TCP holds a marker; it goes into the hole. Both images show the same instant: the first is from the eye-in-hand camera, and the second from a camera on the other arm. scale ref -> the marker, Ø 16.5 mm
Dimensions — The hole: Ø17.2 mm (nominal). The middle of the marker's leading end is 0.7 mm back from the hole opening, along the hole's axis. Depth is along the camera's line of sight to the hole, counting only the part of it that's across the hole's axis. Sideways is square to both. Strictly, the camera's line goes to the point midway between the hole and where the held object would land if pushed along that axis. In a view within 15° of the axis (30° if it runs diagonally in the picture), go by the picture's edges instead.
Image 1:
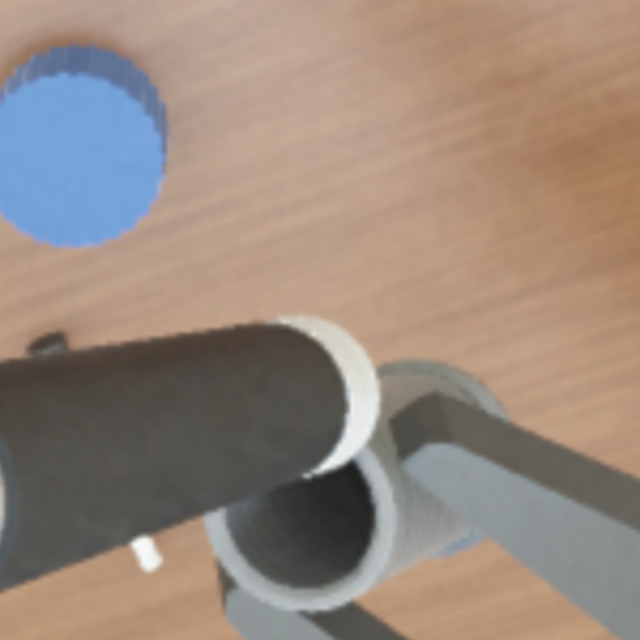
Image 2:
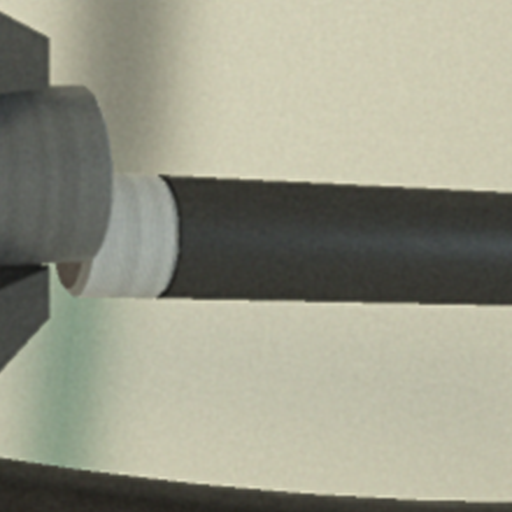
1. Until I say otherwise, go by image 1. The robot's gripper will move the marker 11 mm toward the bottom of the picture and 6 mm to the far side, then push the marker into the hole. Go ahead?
Not yet. Tilt the marker's rear end 5° to the far side, pivoting on its leading end. Then make that move, and guide it straight in.
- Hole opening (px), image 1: (294, 511)
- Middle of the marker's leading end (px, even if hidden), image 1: (304, 393)
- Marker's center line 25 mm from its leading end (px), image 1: (230, 412)
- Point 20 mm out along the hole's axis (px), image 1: (222, 541)
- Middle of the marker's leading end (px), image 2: (68, 232)
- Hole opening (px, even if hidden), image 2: (85, 171)
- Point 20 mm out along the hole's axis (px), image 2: (232, 166)
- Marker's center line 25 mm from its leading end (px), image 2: (242, 239)
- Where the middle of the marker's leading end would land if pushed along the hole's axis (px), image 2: (63, 233)
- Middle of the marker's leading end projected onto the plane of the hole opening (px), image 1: (306, 392)
